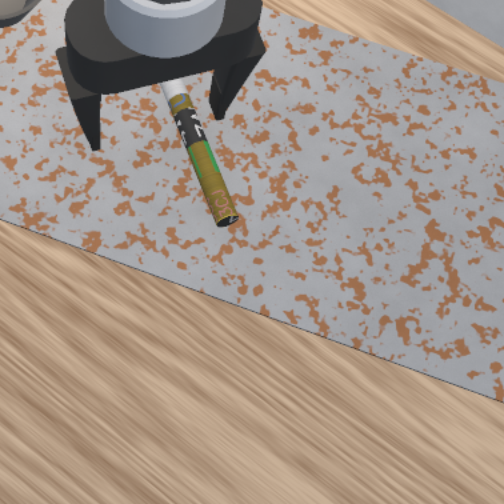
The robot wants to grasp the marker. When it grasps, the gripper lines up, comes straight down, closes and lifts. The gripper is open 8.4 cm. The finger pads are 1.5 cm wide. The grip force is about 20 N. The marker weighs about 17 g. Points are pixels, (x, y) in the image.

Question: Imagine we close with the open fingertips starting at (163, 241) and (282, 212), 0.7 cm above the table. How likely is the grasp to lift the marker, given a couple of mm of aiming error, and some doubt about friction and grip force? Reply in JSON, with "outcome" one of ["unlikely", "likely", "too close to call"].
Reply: {"outcome": "likely"}
